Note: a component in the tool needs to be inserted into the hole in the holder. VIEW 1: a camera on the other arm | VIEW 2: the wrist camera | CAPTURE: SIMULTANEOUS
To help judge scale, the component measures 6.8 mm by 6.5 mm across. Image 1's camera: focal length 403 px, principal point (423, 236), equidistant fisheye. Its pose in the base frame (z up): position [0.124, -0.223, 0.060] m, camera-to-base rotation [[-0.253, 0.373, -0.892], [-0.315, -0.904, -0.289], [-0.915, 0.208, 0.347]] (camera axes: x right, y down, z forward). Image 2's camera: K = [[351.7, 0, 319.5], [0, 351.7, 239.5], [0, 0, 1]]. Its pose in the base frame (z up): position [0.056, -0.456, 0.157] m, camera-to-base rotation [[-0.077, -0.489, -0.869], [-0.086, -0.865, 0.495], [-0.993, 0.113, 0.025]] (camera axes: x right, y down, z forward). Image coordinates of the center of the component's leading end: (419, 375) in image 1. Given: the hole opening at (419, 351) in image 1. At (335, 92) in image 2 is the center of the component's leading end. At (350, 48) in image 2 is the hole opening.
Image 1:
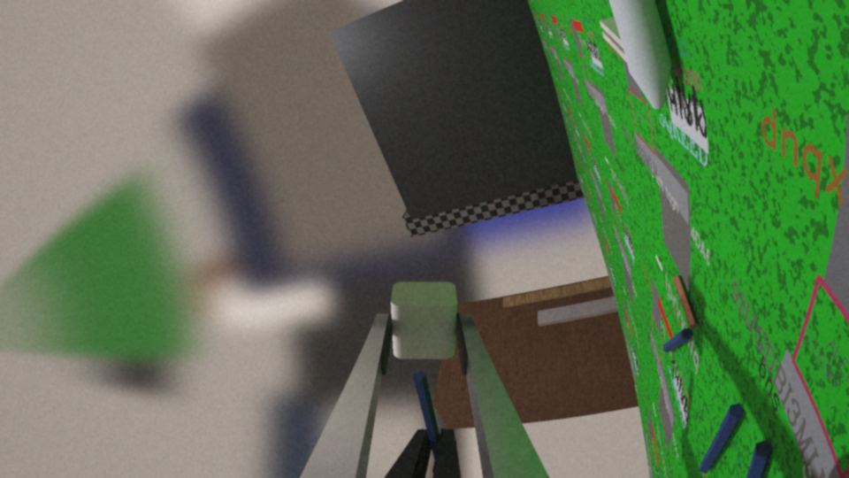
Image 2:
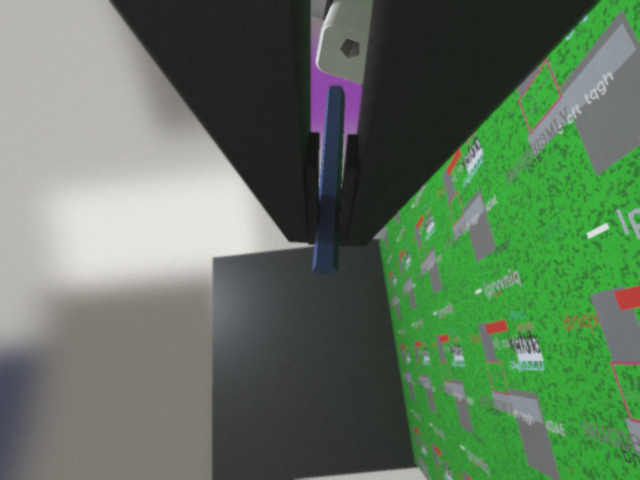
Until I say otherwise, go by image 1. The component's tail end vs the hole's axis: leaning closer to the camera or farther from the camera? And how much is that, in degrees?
closer, 4°
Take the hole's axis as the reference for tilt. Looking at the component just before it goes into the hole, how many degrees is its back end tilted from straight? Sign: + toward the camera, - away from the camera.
+4°
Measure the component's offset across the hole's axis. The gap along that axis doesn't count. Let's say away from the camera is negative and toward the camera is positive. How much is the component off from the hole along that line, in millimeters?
-4 mm
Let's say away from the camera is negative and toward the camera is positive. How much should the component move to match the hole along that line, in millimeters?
+4 mm
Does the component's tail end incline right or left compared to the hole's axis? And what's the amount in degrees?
right, 10°
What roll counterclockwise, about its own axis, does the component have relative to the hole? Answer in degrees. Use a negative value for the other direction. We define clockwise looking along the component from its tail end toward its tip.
15
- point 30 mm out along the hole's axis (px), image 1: (419, 394)
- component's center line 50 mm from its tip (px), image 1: (434, 437)
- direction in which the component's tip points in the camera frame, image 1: [-0.17, -0.93, -0.32]
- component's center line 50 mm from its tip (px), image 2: (329, 203)
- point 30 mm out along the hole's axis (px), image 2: (332, 102)
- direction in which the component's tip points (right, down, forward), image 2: [0.06, -0.86, 0.50]
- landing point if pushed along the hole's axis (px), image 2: (347, 58)
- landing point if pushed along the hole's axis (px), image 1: (418, 345)
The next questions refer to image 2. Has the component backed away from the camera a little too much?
Yes
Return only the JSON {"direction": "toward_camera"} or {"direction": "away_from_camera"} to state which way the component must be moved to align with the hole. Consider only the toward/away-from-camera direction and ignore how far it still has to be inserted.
{"direction": "toward_camera"}
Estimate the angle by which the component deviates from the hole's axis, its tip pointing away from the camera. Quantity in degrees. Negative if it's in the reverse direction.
4
